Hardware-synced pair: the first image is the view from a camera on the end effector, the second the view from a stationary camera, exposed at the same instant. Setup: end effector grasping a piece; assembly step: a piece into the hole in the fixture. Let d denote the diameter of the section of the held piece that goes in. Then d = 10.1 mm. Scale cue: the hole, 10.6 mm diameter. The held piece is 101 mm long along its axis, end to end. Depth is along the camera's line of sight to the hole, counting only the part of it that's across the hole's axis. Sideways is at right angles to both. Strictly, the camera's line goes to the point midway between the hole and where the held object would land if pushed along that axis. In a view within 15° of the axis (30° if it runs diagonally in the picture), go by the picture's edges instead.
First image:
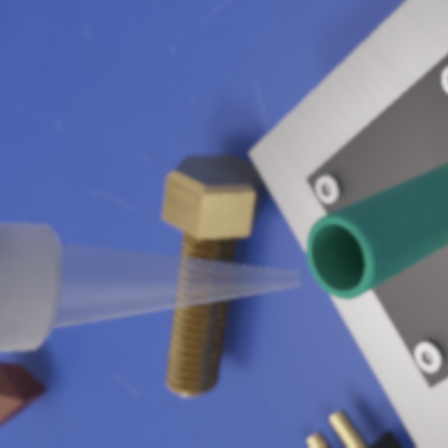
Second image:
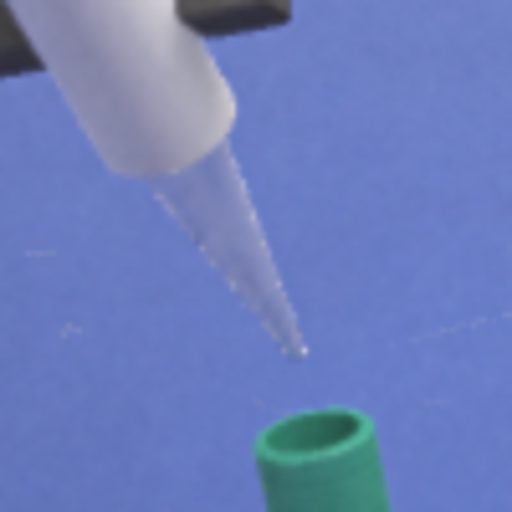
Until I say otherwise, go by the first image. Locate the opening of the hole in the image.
[337, 257]

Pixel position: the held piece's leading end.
[297, 279]

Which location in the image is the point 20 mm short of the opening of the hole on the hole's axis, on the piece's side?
[247, 303]

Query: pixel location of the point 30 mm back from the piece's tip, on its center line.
[90, 284]

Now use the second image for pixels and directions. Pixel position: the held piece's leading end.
[298, 354]

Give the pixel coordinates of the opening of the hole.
[312, 432]

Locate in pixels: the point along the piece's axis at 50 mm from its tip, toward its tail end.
[112, 31]

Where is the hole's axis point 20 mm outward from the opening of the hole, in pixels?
[278, 270]

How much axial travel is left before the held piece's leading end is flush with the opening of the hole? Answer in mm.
9.6 mm

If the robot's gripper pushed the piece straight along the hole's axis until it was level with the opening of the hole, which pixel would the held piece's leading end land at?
[314, 431]

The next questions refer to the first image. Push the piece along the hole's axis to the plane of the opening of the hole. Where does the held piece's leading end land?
[338, 258]

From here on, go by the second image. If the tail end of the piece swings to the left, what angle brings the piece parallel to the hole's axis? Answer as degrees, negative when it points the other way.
-13

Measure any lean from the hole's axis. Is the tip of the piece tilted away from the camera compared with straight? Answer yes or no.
yes

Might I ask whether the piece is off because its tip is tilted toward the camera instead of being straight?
No

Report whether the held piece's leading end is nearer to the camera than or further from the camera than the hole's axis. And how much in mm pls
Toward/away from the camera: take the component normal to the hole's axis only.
Further, 0.1 mm

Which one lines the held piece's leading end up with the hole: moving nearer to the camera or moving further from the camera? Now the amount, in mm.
Nearer, 0.1 mm

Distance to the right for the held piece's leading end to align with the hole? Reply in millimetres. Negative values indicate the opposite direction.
-0.2

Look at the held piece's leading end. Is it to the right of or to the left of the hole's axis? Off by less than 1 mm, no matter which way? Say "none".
none
